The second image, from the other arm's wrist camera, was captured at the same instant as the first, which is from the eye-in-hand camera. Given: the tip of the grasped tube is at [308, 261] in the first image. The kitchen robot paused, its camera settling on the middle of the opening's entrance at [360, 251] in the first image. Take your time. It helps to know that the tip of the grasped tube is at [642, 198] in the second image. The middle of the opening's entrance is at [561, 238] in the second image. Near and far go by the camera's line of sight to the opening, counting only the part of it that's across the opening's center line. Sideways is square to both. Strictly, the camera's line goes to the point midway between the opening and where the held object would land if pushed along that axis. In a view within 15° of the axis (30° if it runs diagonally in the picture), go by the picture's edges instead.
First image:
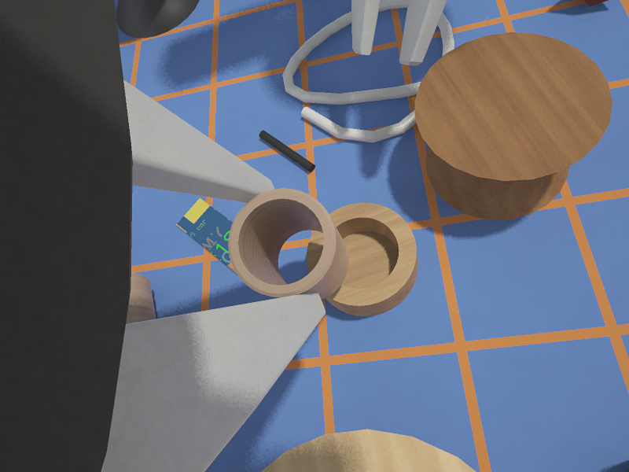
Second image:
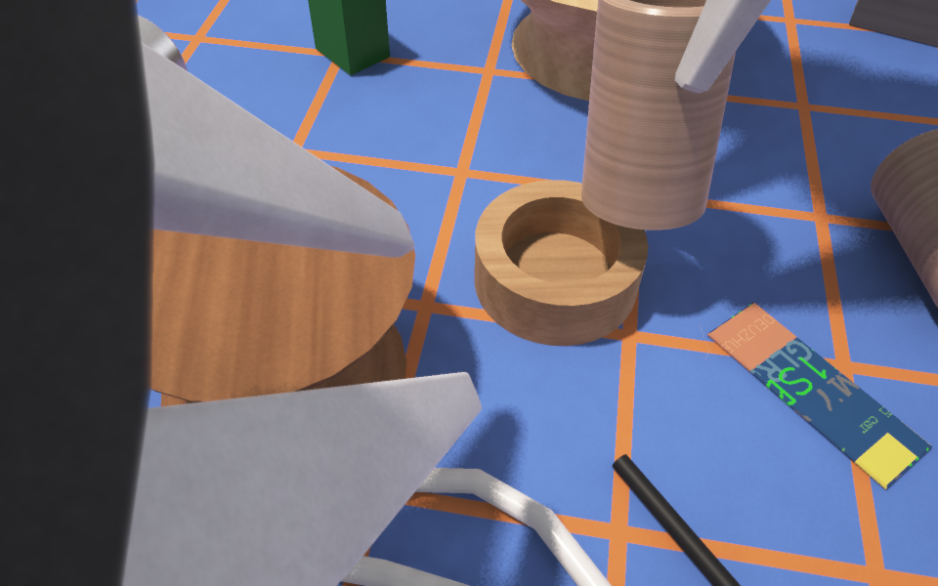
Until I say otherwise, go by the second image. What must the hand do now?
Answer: Tilt the grasped tube's tail end 4° right and 14° toward the camera, pivoting on its lower end. Shift the grasped tube 16.8 mm left and 6.5 mm toward the camera. Then push it straight in.
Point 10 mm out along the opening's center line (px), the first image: [356, 241]
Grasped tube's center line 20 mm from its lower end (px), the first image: [298, 254]
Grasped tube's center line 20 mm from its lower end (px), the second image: [654, 116]
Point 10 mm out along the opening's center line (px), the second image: [565, 208]
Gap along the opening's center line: 11.1 mm
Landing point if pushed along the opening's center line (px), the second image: [634, 232]
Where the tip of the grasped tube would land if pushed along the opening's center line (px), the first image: [316, 271]
